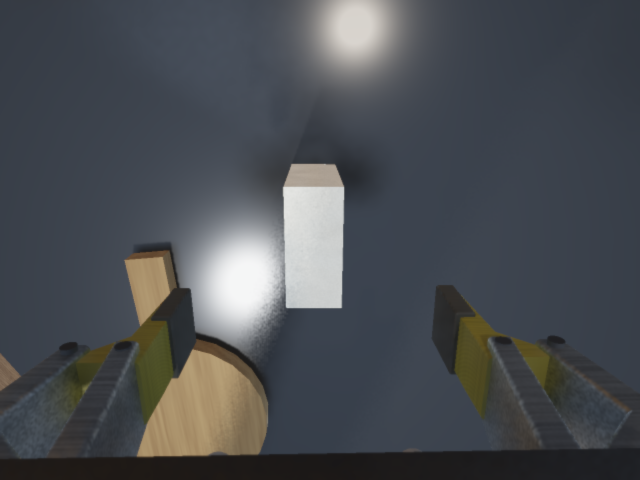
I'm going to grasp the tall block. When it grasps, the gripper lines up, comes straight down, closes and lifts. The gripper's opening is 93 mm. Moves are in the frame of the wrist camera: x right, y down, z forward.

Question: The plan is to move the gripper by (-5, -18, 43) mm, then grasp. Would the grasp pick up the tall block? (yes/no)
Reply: no
